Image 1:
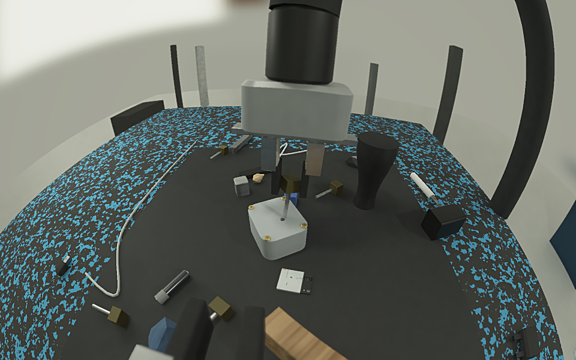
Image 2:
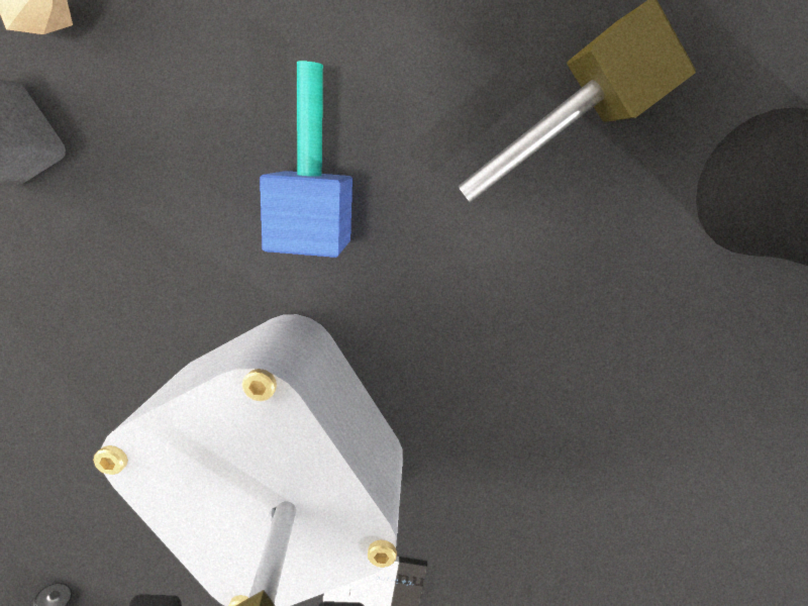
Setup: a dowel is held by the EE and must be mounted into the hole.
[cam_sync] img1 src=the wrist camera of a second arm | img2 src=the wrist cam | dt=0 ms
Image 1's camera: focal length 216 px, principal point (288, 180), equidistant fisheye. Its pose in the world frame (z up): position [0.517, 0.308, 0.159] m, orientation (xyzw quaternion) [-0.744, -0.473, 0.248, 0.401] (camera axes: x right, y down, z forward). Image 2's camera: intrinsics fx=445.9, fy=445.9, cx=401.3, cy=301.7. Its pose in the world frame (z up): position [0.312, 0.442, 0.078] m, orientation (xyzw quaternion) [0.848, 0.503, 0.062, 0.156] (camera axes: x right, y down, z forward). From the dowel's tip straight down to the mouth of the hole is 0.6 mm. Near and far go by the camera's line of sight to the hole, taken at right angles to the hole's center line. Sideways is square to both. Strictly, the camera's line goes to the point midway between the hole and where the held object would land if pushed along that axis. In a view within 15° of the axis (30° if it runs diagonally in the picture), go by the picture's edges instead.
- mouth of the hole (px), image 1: (282, 219)
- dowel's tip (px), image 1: (284, 217)
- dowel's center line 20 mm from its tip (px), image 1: (287, 201)
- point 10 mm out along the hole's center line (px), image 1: (282, 212)
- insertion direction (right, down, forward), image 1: [-0.01, 0.83, 0.56]
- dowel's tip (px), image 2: (285, 510)
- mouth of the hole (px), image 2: (280, 516)
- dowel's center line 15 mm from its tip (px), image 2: (272, 559)
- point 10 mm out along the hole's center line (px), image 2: (265, 553)
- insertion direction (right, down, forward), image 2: [0.05, -0.33, 0.94]
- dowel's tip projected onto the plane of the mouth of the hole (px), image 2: (286, 508)
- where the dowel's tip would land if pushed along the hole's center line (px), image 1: (284, 217)
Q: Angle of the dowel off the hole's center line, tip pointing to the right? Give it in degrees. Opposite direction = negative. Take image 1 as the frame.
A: -8.5
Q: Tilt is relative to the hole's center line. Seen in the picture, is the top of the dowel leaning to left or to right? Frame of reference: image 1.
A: right
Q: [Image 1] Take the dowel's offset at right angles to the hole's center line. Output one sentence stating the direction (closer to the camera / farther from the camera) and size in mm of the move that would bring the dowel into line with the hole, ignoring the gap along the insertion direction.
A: Move it 2 mm closer to the camera.
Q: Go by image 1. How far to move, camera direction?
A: 2 mm toward the camera.
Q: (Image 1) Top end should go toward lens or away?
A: toward
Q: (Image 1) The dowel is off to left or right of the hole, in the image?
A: Right
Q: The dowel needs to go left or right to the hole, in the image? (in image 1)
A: Left
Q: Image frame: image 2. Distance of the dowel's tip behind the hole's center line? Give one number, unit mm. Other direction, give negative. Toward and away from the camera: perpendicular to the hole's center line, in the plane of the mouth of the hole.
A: -3
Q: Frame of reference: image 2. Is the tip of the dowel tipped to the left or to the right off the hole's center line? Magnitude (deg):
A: left, 3.8°
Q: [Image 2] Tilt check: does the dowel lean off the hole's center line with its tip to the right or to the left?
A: left
